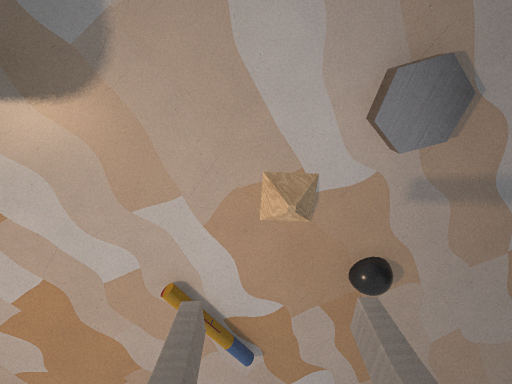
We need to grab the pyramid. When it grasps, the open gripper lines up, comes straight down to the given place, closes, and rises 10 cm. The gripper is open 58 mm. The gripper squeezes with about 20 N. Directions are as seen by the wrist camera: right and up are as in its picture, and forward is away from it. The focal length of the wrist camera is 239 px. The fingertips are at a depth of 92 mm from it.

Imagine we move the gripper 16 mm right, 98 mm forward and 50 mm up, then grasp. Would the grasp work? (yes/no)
no

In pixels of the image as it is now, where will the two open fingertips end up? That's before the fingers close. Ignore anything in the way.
(250, 190) and (323, 189)

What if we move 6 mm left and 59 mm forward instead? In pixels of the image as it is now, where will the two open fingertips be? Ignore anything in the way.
(214, 268) and (306, 266)

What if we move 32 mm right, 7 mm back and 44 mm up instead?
(289, 203) and (450, 200)

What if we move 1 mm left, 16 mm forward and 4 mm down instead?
(209, 307) and (336, 304)

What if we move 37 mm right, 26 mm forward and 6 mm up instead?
(289, 276) and (405, 274)
